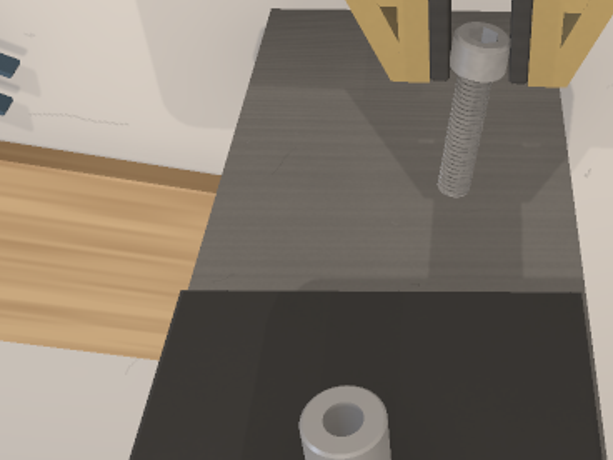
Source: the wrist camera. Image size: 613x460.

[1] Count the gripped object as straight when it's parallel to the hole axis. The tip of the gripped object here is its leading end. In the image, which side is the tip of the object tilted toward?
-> Left
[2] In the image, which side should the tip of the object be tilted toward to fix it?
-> Right
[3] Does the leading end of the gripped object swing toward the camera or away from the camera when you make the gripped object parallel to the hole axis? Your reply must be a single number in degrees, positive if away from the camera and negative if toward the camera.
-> +1
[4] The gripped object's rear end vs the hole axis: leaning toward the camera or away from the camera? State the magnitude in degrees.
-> 1 deg away
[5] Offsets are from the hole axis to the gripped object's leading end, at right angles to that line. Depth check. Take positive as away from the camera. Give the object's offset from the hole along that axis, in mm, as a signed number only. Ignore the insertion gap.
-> +15.0
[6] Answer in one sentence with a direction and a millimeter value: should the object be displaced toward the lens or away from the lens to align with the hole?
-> It should be displaced 15.0 mm toward the lens.
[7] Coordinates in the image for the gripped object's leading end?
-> [453, 187]
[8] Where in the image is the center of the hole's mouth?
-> [343, 419]
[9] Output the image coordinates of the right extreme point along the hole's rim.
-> [364, 417]
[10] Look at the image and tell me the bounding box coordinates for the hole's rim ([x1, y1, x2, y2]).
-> [322, 402, 364, 436]
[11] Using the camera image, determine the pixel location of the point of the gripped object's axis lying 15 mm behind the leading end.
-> [474, 82]
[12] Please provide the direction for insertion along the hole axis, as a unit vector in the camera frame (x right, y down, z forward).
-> [-0.02, 0.73, 0.69]
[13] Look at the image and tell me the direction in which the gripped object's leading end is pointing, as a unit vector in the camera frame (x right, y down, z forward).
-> [-0.17, 0.74, 0.65]
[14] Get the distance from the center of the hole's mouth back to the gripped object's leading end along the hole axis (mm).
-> 24.1
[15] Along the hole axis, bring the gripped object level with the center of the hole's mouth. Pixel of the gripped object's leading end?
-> [453, 319]
